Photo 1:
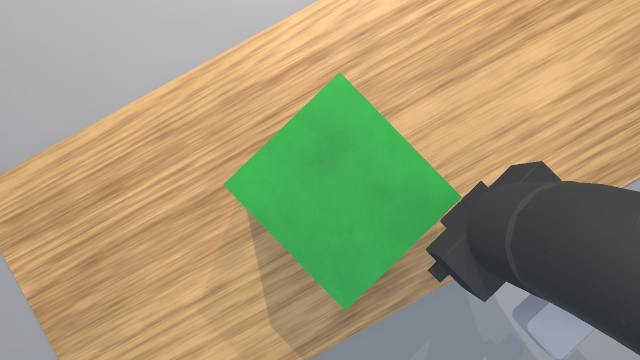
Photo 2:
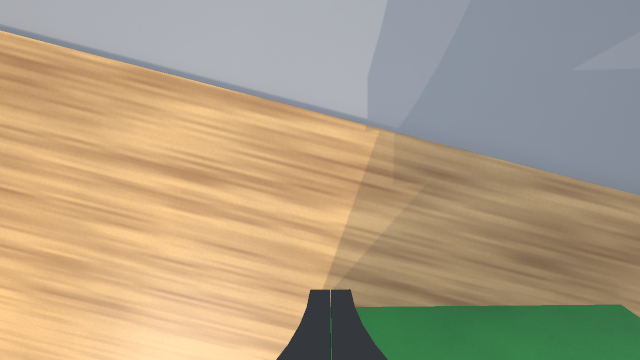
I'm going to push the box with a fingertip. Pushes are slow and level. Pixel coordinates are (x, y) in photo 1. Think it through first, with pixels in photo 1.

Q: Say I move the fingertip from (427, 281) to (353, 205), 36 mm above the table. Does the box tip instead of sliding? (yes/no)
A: Center of mass: (340, 190)
The push is 36 mm up, and the edge of the base is 61 mm past the center of mass.
Tipping takes table friction over about 1.7, and most tables have less.
Answer: no
